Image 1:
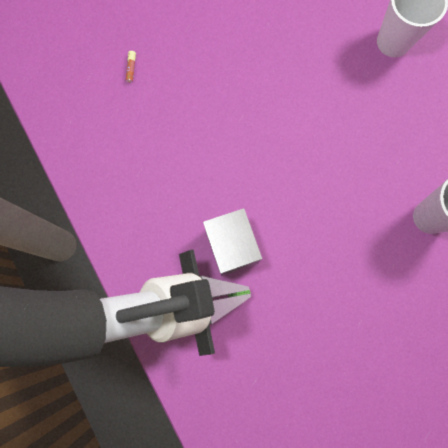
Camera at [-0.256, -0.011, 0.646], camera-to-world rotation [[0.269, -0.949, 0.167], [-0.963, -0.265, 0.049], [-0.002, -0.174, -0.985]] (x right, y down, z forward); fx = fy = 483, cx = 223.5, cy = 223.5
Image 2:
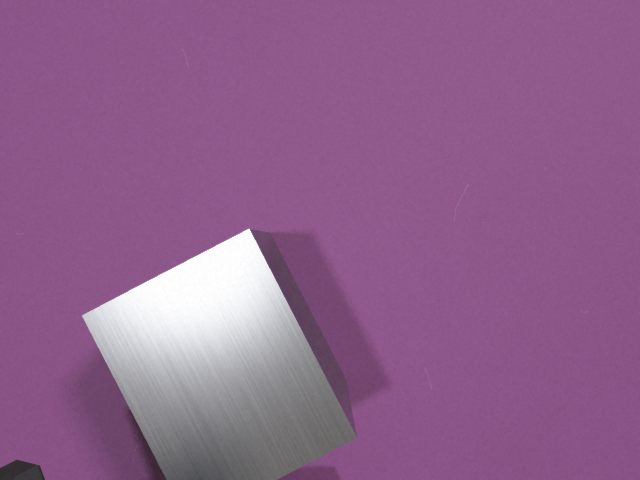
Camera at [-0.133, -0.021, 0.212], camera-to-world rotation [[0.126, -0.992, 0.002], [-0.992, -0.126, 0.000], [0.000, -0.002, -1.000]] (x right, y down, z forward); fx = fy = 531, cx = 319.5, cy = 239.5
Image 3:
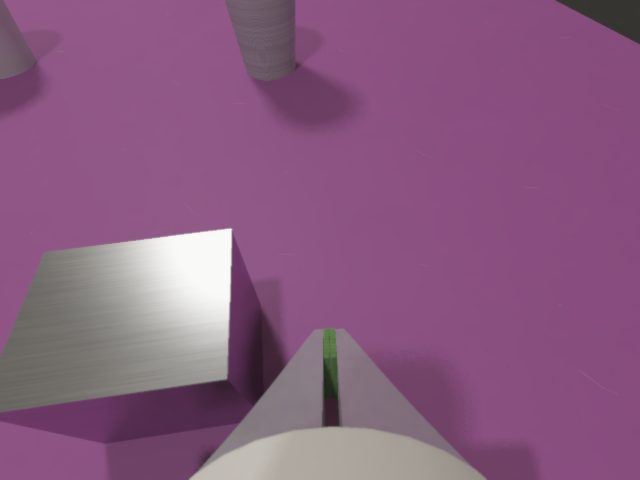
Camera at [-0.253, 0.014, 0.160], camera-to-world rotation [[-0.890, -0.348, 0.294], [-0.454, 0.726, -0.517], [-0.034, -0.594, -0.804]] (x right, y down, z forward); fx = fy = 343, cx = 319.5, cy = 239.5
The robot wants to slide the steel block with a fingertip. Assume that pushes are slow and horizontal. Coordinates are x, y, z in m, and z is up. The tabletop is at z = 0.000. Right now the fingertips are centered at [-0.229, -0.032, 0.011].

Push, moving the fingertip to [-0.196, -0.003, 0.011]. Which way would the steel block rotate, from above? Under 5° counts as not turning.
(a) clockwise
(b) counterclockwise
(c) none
a

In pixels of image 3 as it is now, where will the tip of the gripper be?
[230, 371]

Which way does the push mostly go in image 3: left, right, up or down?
left

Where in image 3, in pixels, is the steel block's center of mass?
[164, 342]

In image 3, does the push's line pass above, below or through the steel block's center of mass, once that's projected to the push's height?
Below it
